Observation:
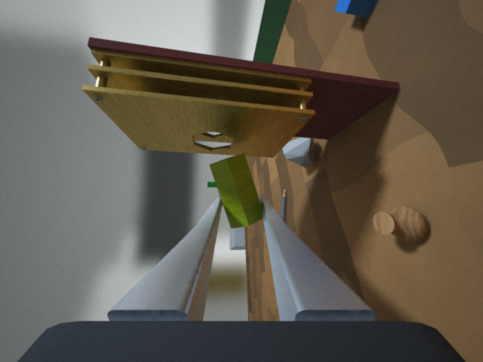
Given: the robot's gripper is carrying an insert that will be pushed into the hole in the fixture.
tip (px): (227, 159)
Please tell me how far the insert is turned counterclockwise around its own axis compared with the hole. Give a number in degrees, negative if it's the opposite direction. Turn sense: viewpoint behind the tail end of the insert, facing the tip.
9
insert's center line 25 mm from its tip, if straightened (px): (226, 185)
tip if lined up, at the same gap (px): (212, 158)
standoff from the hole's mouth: 15.5 mm
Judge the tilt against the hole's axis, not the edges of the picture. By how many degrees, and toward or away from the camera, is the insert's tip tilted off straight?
16 degrees, toward the camera.
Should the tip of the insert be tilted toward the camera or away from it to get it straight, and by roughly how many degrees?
Away from the camera, 16°
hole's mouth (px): (213, 142)
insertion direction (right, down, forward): [0.00, -0.97, 0.23]
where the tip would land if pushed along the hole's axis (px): (227, 144)
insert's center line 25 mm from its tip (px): (235, 184)
